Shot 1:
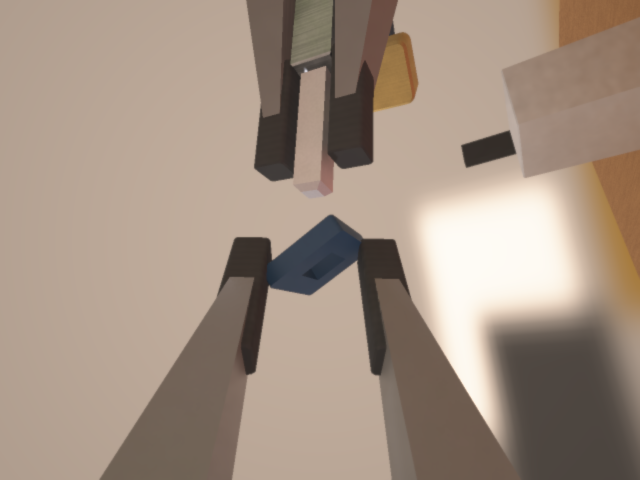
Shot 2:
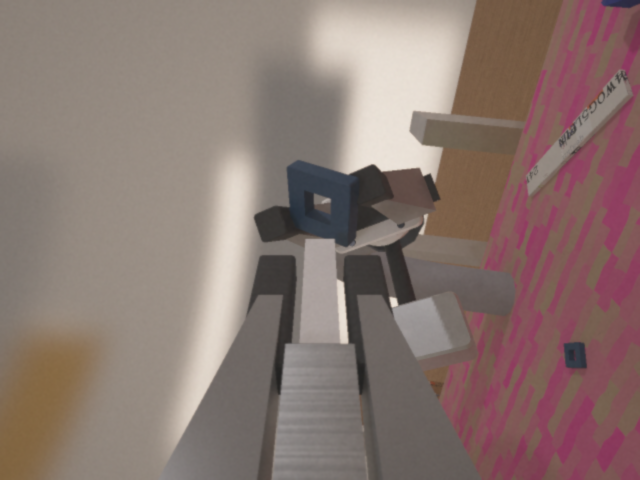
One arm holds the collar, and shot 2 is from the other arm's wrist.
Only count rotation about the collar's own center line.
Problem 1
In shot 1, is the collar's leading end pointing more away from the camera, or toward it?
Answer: away
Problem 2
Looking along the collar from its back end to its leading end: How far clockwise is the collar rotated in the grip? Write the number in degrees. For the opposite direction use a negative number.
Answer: -30
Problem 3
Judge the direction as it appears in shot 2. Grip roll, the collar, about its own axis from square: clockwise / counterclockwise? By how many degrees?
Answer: 30° clockwise
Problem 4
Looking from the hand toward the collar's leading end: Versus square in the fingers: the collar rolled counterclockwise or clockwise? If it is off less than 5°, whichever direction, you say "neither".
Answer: counterclockwise
